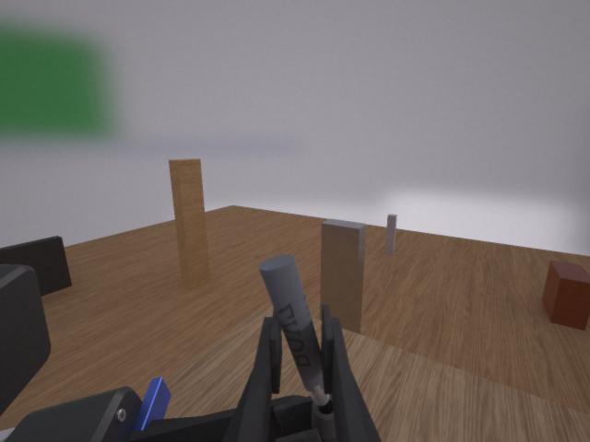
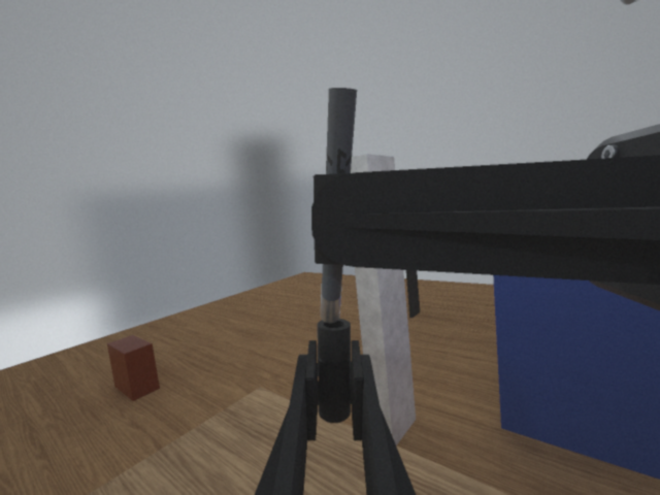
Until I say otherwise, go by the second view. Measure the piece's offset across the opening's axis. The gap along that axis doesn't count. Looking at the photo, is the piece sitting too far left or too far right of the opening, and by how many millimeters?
Too far left, 1.2 mm

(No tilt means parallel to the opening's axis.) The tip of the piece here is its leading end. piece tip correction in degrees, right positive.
3

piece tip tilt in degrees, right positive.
-3

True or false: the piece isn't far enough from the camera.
True

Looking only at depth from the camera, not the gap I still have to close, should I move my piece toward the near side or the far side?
Toward the far side.

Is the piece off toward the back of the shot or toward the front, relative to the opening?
Toward the front

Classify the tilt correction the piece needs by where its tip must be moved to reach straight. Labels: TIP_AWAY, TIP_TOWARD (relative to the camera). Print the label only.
TIP_TOWARD

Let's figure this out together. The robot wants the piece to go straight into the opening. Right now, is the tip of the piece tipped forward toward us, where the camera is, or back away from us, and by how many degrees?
Back away from us, 14 degrees.

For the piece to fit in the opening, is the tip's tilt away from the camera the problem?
Yes
